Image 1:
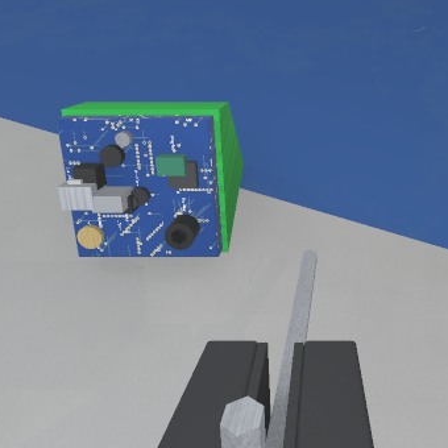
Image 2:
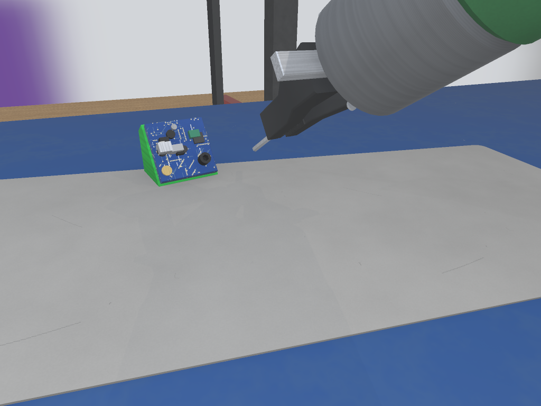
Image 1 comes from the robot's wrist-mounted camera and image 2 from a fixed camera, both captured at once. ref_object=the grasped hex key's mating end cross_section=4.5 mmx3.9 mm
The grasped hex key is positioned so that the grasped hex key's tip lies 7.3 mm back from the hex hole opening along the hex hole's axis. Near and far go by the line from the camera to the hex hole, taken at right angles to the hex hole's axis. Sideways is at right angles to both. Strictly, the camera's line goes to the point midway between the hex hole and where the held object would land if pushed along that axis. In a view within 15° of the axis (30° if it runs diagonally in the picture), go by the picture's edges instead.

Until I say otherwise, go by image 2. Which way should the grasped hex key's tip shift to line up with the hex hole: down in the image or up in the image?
Down
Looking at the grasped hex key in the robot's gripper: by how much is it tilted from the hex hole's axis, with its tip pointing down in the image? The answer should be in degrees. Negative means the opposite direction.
-1
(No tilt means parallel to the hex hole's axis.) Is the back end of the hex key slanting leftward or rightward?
It slants leftward.
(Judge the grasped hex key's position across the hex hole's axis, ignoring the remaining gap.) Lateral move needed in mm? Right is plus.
-38 mm
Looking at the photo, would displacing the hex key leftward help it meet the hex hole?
Yes
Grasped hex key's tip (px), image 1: (310, 255)
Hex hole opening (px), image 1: (179, 236)
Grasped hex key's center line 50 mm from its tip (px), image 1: (284, 410)
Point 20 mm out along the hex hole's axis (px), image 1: (151, 275)
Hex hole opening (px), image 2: (205, 157)
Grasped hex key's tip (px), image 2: (254, 149)
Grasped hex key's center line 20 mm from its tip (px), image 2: (264, 141)
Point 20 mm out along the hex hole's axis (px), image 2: (213, 149)
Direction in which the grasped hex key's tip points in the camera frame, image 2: [-0.43, 0.18, 0.88]
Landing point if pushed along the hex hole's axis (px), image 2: (251, 151)
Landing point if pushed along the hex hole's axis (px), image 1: (311, 242)
